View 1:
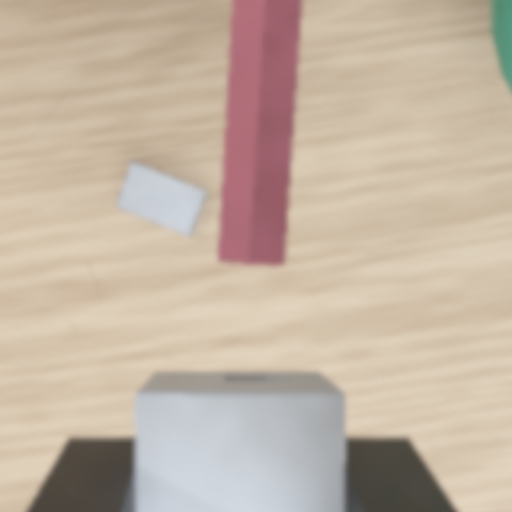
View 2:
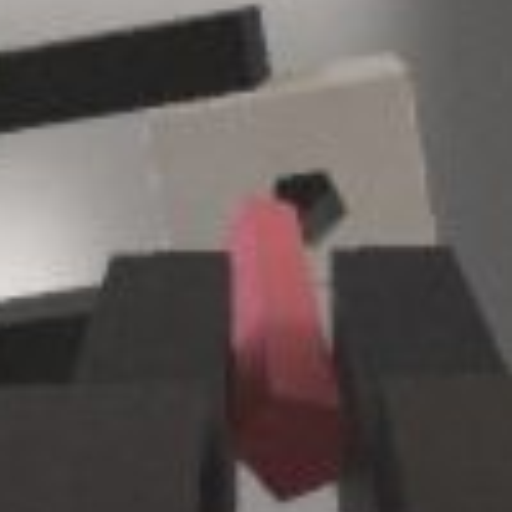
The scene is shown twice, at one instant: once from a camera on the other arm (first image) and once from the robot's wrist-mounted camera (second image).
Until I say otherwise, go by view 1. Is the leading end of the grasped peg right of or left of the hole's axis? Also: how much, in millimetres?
1 mm left
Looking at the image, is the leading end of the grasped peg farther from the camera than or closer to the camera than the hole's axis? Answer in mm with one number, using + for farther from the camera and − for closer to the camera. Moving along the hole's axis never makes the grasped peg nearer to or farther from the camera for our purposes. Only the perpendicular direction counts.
-6
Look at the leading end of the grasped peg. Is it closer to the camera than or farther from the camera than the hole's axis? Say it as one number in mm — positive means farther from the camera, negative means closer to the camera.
-6
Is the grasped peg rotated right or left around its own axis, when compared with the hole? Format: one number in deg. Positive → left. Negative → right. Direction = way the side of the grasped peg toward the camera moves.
24
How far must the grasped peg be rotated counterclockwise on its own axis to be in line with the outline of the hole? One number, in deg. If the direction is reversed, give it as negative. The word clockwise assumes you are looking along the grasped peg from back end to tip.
24
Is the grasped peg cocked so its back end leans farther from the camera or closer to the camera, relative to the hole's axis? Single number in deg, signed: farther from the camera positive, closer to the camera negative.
2
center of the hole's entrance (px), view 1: (255, 378)
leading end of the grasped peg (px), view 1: (251, 263)
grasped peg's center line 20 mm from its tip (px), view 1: (260, 124)
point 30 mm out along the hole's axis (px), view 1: (256, 180)
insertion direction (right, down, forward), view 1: [0.00, 0.99, 0.17]
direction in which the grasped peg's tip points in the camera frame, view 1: [-0.06, 0.99, 0.14]
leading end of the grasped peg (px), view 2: (264, 229)
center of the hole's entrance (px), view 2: (306, 208)
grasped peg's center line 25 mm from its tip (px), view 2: (270, 275)
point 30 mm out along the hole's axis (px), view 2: (311, 243)
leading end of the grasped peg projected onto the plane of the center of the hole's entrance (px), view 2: (264, 210)
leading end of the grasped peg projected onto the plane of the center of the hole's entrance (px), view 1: (251, 381)
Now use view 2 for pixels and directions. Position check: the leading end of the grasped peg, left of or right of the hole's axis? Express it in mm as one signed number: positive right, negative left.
-6
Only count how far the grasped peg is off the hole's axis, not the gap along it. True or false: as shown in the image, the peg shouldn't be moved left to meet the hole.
True
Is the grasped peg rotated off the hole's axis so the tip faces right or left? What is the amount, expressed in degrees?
2 degrees left
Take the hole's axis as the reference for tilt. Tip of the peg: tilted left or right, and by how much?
Left by 2°
